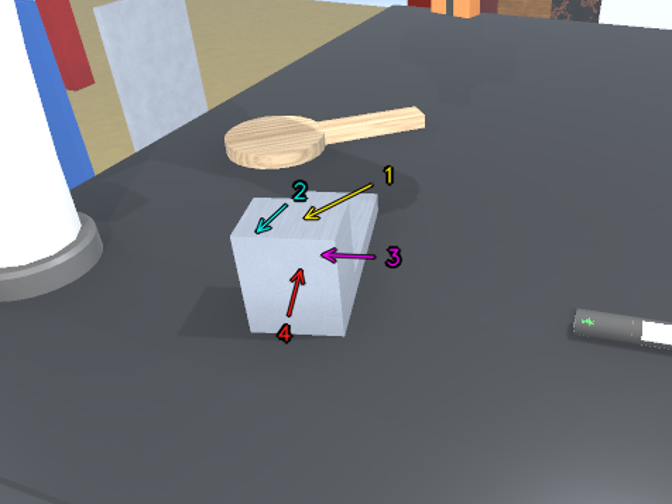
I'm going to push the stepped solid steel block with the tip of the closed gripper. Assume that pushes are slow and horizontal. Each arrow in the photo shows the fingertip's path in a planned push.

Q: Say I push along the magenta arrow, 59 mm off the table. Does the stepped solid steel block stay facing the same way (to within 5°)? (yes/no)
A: no
